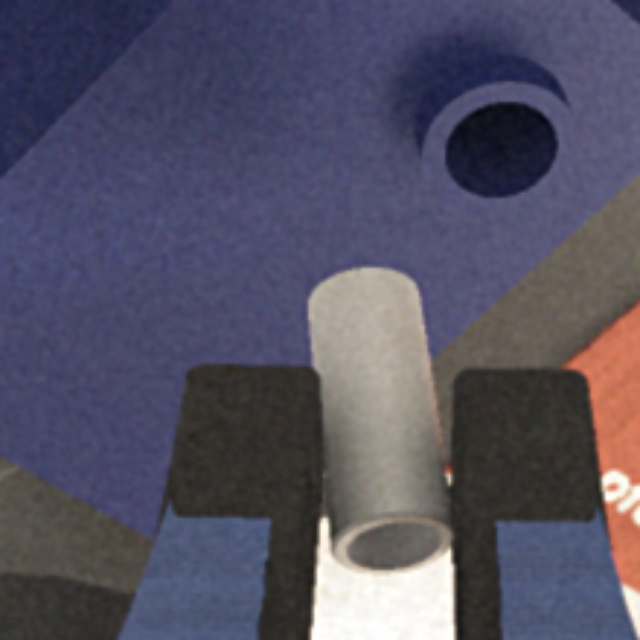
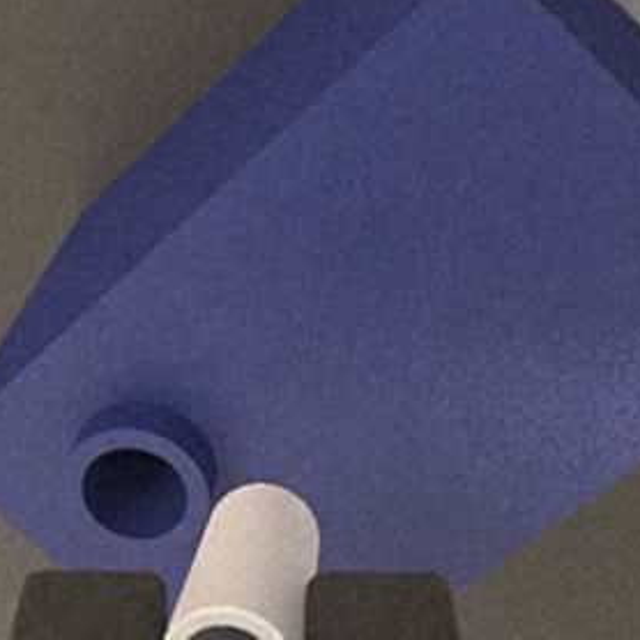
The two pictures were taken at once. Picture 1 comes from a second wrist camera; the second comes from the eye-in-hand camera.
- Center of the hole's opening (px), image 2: [134, 494]
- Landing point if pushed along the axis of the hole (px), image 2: [279, 452]
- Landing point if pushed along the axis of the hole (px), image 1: [349, 216]

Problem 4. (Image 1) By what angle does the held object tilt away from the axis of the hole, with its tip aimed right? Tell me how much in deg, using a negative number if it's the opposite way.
3.3

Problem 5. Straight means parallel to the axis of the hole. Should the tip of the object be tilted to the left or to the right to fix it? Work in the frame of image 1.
The tip should be tilted to the left.
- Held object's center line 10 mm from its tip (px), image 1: [382, 449]
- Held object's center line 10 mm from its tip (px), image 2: [241, 619]
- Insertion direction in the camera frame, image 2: [0.13, -0.32, 0.94]
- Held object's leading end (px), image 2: [263, 538]
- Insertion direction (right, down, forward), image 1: [-0.13, -0.46, 0.88]
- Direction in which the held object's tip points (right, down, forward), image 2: [0.13, -0.06, 0.99]

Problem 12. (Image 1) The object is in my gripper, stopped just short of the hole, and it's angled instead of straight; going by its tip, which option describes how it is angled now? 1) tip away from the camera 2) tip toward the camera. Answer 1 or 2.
2

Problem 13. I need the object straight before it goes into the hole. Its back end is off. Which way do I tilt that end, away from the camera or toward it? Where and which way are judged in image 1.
Toward the camera.
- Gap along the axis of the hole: 9 mm
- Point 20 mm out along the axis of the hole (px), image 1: [569, 357]
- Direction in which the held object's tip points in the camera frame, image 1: [-0.12, -0.68, 0.73]
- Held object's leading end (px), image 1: [363, 301]
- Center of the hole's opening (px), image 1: [501, 150]

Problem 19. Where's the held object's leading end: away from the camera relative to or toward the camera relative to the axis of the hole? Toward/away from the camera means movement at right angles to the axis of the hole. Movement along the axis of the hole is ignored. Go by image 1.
Away

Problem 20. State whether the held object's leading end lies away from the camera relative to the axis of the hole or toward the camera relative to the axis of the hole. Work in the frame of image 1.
Away

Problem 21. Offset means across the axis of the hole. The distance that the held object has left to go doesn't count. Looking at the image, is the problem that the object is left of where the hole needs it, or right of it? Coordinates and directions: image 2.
It's right of it.
